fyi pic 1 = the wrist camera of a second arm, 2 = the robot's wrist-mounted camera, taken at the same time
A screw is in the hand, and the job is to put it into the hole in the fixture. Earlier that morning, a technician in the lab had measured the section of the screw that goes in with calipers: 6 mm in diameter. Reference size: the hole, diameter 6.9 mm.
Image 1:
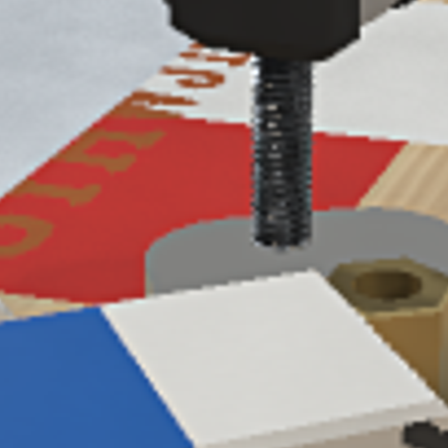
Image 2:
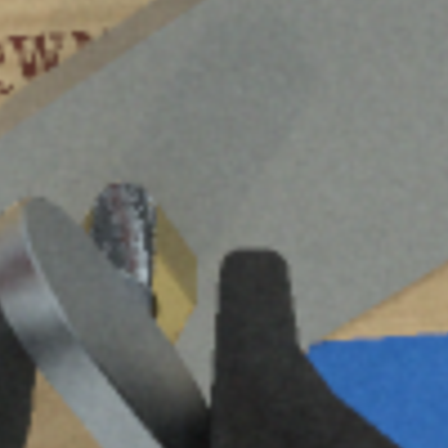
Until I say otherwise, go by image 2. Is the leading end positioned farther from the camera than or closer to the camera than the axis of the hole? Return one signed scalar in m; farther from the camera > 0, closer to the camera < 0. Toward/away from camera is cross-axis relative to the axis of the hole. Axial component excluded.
-0.0111

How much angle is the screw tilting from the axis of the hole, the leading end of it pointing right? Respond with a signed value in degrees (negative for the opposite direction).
-1

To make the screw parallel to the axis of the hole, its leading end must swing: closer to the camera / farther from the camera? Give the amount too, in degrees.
farther, 1°

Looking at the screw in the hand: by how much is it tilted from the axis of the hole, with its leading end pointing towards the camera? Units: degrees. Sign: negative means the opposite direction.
1

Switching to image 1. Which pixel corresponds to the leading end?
(281, 240)

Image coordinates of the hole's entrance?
(387, 284)

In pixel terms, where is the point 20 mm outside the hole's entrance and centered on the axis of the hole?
(389, 85)

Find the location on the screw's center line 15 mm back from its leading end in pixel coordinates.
(282, 94)

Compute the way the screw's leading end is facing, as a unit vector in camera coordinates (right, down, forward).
[-0.02, 0.96, 0.29]

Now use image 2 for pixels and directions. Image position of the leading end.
(125, 210)

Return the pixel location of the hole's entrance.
(123, 309)

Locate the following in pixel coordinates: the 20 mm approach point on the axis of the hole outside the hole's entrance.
(112, 401)

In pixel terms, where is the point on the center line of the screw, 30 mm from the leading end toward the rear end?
(110, 349)

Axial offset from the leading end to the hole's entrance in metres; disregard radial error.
0.0026 m

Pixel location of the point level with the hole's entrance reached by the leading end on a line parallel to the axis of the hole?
(126, 201)

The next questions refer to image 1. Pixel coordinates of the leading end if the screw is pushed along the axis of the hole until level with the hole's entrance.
(281, 265)
